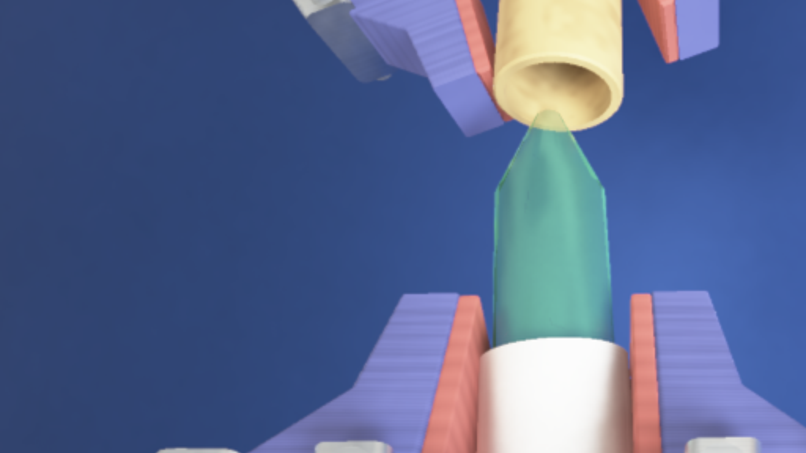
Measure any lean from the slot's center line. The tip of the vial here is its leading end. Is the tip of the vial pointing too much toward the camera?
No
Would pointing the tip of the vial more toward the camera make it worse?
No
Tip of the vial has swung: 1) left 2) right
1
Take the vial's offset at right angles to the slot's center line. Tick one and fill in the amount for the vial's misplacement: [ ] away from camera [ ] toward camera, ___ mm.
Toward camera, 3.2 mm
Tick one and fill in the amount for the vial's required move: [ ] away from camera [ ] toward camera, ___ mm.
Away from camera, 3.2 mm
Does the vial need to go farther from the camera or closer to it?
Farther from the camera, by 3.2 mm.
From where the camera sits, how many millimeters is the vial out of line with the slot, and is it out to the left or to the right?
1.4 mm, to the left
